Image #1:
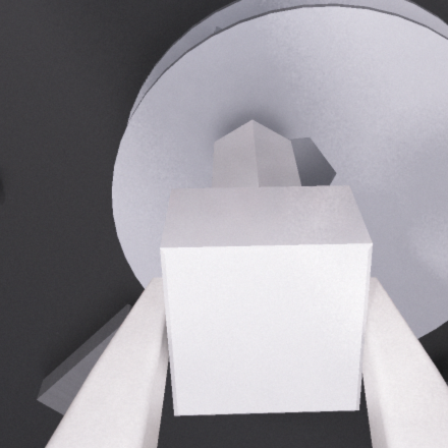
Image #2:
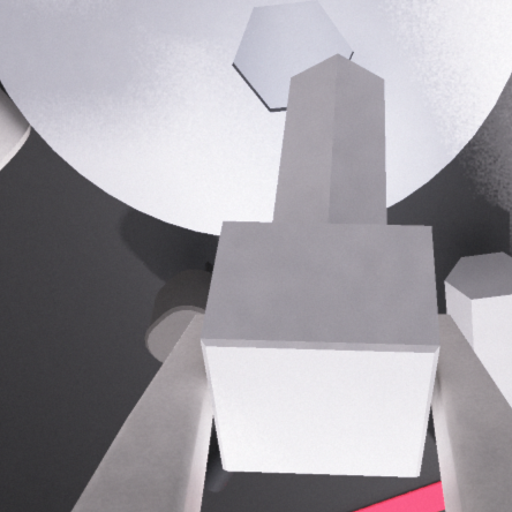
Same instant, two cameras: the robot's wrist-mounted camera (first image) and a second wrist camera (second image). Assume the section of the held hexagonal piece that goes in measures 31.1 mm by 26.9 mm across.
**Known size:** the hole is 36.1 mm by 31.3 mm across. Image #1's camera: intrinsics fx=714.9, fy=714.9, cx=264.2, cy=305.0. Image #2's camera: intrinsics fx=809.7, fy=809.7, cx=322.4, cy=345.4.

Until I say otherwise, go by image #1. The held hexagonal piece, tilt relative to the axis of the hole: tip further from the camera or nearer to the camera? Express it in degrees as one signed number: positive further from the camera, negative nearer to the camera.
+9.1
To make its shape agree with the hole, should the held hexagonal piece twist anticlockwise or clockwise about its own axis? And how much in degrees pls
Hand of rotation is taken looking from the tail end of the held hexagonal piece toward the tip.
clockwise, 23.9°
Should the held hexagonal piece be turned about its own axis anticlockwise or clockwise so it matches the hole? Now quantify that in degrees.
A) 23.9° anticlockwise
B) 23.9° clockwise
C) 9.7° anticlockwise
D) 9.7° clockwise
B
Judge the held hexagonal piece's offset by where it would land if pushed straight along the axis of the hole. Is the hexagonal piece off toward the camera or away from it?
toward
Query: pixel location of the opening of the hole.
(288, 177)
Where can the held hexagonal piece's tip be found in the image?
(252, 162)
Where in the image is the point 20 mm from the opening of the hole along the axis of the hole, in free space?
(289, 206)
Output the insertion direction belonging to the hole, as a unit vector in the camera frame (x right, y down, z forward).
[0.00, -0.64, 0.77]
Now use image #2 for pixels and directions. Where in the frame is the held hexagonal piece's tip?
(337, 102)
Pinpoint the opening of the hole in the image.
(292, 58)
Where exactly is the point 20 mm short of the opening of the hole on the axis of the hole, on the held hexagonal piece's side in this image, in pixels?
(290, 85)
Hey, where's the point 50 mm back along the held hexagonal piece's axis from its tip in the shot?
(331, 211)
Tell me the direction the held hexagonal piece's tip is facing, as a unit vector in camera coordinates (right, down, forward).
[0.04, -0.75, 0.66]
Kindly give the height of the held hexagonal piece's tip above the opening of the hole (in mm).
7.4 mm
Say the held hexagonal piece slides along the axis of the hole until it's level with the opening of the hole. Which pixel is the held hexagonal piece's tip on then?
(336, 92)
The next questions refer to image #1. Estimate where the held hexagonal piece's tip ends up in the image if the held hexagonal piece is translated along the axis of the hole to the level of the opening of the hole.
(253, 153)
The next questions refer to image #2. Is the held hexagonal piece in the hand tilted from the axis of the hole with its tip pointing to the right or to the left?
right
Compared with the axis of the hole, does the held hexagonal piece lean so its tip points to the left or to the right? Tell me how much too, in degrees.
right, 2.2°
